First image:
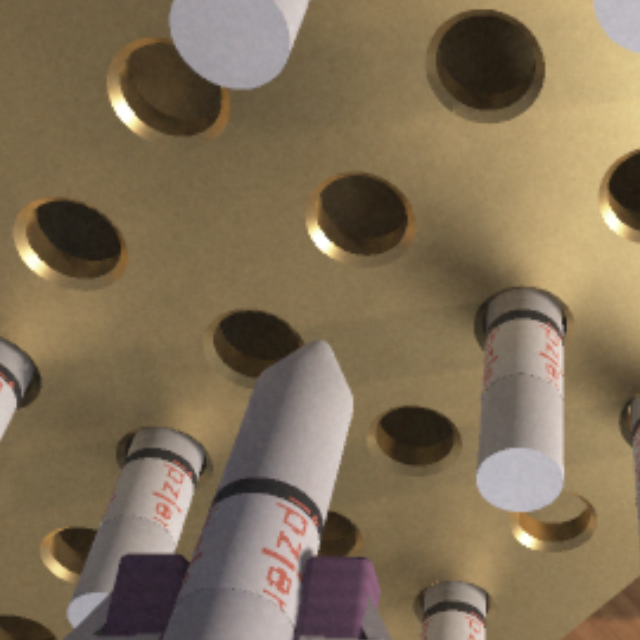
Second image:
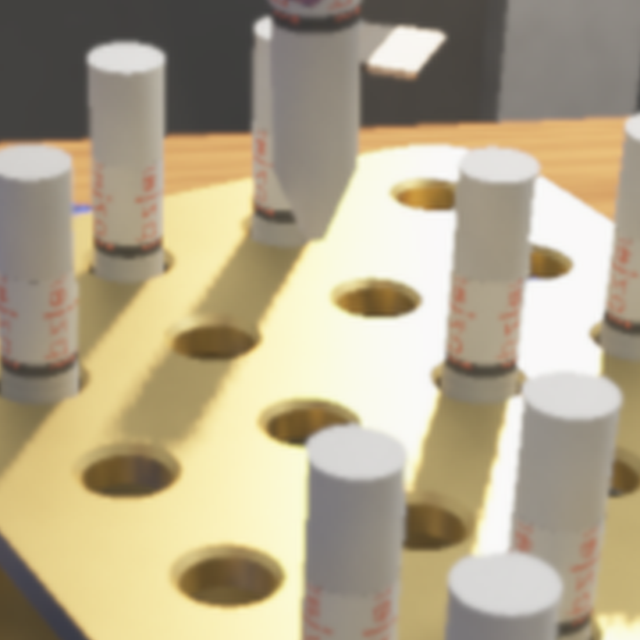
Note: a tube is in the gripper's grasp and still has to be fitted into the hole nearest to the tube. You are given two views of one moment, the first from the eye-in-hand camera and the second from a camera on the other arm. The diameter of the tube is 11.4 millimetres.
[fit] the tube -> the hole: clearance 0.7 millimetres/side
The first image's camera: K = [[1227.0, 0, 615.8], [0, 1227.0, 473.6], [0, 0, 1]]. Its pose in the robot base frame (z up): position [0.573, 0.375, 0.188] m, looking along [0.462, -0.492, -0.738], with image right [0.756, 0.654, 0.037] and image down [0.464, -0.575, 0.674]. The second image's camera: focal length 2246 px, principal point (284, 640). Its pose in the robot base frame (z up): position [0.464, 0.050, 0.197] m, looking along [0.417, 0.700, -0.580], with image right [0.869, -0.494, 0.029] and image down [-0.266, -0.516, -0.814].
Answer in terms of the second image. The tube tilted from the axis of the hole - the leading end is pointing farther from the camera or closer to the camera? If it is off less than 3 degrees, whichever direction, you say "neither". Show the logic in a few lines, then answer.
Leading end at (315, 238)
30 mm back along its center line: (315, 21)
If it were straight, that would be at (324, 20)
The difference has a component of 1.6 px closer to the camera
At about 2.82 px/mm, that's 1.6 / 2.82 = 0.6 mm
Its tail end leans asin(0.6 / 30) = 1° that way, so its leading end points farther from the camera
Answer: neither
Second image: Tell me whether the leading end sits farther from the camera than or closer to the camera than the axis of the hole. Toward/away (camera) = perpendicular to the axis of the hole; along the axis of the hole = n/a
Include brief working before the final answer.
The second image: leading end at (315, 238), hole at (309, 422)
The first image: leading end at (319, 349), hole at (360, 221)
Let g be the gap along the axis, d the offset away from the second image's camera, and s the offset to the right in the second image
s ≈ -0.2 mm
In the second image it looks 24.6 mm out along the axis: 0.87 g + 0.5 d = 24.6
In the first image it looks 16.2 mm out along the axis: 0.53 g - 0.5 d + 0.68 s = 16.2
Solving: g = 29.2 mm, d = -1.7 mm
Answer: Closer
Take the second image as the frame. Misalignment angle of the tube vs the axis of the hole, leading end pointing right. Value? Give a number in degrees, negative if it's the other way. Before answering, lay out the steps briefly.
Leading end at (315, 238)
30 mm back along its center line: (315, 21)
If it were straight, that would be at (324, 20)
The difference has a component of 9.5 px left
At about 7.92 px/mm, that's 9.5 / 7.92 = 1.2 mm
Its tail end leans asin(1.2 / 30) = 2° that way, so its leading end points right
Answer: 2
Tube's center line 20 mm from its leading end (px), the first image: (287, 453)
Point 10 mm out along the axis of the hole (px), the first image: (352, 260)
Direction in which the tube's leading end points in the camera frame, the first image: [-0.01, -0.65, 0.76]
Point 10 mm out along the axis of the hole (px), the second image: (312, 360)
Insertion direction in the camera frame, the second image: [-0.03, 0.81, 0.58]
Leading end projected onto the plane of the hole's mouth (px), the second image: (308, 428)
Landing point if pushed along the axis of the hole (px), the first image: (349, 223)
